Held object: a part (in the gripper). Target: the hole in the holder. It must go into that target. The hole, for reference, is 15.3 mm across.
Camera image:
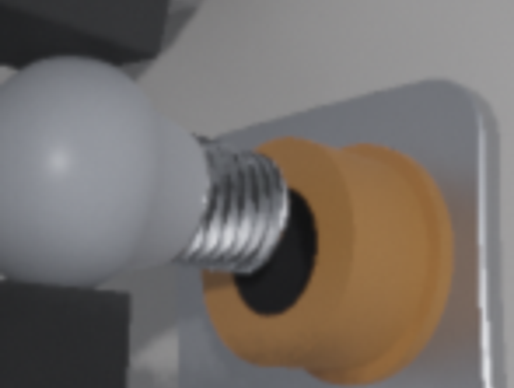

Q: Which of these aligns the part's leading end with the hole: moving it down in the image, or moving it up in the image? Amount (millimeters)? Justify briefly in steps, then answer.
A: Leading end at [249, 213], hole at [273, 251]
Gap along the axis ≈ 5.1 mm
Pushed straight in, it lands at [277, 218]
Its miss has a component of 32.6 px up in the image
Scale that way ≈ 8.67 px/mm
Offset = 32.6 / 8.67 = 3.8 mm
Final answer: 3.8 mm down
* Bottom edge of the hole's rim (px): [262, 316]
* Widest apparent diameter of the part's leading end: 119 px
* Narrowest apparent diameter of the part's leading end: 74 px
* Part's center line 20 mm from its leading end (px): [125, 188]
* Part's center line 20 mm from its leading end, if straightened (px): [125, 188]
